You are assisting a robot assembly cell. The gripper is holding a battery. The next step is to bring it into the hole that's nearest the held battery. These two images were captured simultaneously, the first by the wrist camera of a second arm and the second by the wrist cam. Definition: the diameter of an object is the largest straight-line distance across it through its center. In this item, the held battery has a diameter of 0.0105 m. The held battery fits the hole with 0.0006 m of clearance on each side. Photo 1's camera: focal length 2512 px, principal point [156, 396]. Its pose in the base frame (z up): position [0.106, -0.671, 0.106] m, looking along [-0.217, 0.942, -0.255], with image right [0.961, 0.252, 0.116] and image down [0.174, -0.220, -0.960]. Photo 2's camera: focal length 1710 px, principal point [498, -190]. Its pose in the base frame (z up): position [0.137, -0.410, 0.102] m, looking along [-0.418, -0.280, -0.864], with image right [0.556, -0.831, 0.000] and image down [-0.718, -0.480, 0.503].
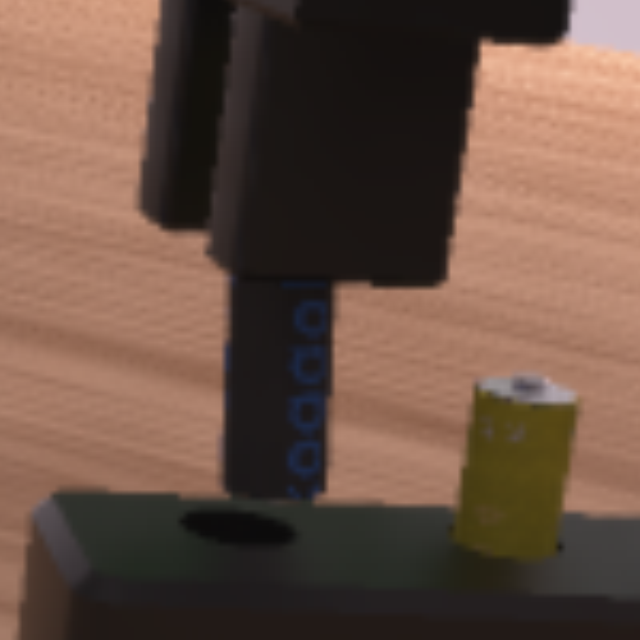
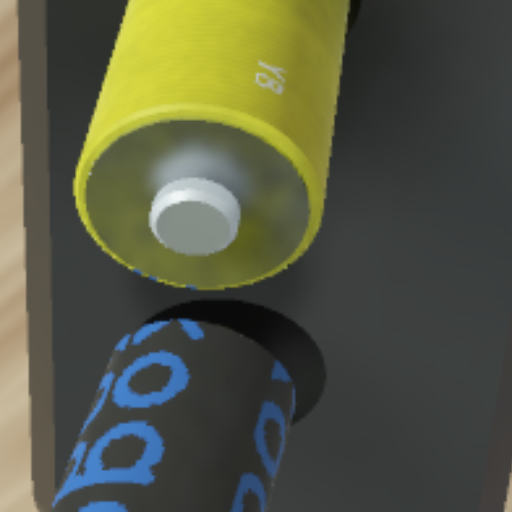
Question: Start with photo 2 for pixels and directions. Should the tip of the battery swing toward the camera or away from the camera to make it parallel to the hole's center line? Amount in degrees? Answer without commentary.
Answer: Away, 4 deg
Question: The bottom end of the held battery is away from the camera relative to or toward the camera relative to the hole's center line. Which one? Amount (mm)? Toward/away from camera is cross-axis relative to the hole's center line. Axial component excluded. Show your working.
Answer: Photo 2: tip at [204, 379], hole at [225, 371]
Photo 1: tip at [273, 492], hole at [238, 527]
Let g be the gap along the axis, d the offset away from photo 2's camera, and s the offset to the right in photo 2
s ≈ -1.1 mm
In photo 2 it looks 0.6 mm out along the axis: 0.75 g + 0.66 d = 0.6
In photo 1 it looks 2.9 mm across the axis (right is positive): -0.98 d + 0.2 s = 2.9
Solving: g = 3.6 mm, d = -3.2 mm
So: Toward, 3.2 mm
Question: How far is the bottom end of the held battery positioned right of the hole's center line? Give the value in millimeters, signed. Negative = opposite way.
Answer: -1.1
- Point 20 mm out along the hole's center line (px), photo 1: [264, 330]
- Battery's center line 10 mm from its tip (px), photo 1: [277, 391]
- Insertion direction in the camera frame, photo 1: [-0.12, 0.96, 0.25]
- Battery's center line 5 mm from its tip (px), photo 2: [178, 456]
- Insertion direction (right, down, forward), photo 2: [0.00, -0.50, 0.86]
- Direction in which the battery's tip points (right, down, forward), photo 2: [0.13, -0.54, 0.83]
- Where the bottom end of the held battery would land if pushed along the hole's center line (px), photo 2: [213, 330]
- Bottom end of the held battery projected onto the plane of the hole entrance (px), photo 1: [268, 526]
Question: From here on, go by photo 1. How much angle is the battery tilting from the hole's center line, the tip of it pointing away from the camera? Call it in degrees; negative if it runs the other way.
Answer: -6
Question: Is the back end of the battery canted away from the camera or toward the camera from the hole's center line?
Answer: Away
